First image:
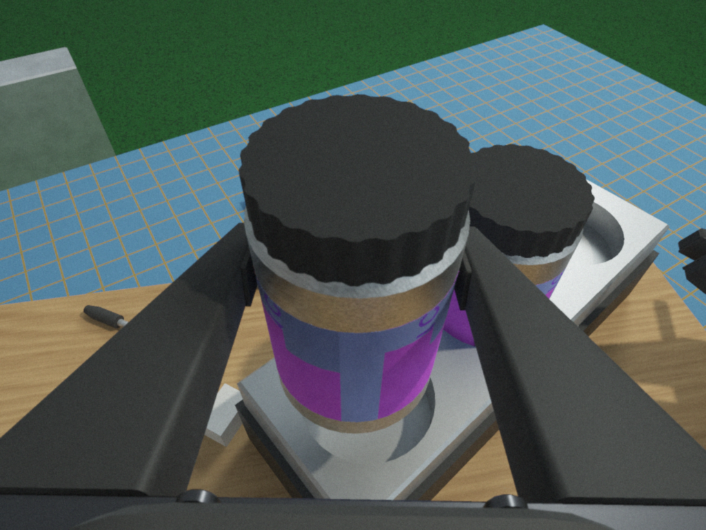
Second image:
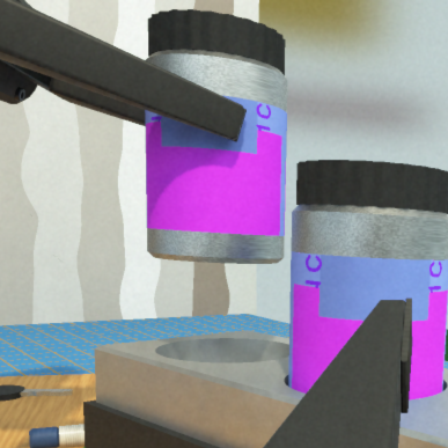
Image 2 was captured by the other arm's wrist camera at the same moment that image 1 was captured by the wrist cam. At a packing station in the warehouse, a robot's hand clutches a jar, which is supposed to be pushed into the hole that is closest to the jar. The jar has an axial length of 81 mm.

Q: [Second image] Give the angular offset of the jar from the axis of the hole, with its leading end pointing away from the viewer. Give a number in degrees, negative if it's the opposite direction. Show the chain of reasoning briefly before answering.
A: If it were straight, the jar would be seen about 87° from end-on
It's seen about 87° from end-on
Its rear end leans 87 - 87 = 0°
Final answer: 0

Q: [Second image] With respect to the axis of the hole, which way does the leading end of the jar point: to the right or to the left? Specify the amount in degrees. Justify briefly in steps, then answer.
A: Leading end at (217, 259)
50 mm back along its center line: (218, 122)
If it were straight, that would be at (217, 122)
The difference has a component of 0.7 px to the right
At about 2.88 px/mm, that's 0.7 / 2.88 = 0.2 mm
Its rear end leans asin(0.2 / 50) = 0° that way
Final answer: 0°

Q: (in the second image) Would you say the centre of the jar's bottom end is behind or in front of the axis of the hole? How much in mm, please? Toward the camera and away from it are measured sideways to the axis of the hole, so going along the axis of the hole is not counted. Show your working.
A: The second image: leading end at (217, 259), hole at (229, 349)
The first image: leading end at (354, 361), hole at (367, 394)
Let g be the gap along the axis, d the offset away from the second image's camera, and s the offset to the right in the second image
s ≈ -4.1 mm
In the second image it looks 34.2 mm out along the axis: 0.98 g + 0.18 d = 34.2
In the first image it looks -4.9 mm across the axis (right is positive): -0.99 d - 0.15 s = -4.9
Solving: g = 33.9 mm, d = 5.6 mm
Final answer: 5.6 mm behind
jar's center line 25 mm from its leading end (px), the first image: (355, 317)
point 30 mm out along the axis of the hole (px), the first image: (369, 354)
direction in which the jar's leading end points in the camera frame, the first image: [-0.01, 0.66, 0.75]
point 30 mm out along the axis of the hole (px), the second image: (229, 270)
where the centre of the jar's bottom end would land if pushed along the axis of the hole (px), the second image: (217, 346)
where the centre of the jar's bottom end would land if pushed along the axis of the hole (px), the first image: (353, 405)

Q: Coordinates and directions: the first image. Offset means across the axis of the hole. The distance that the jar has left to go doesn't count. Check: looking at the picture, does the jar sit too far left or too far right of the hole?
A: Too far left

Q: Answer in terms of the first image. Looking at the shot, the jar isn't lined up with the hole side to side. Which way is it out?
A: Left

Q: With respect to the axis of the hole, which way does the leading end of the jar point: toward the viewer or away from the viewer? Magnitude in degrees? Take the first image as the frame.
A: 0°
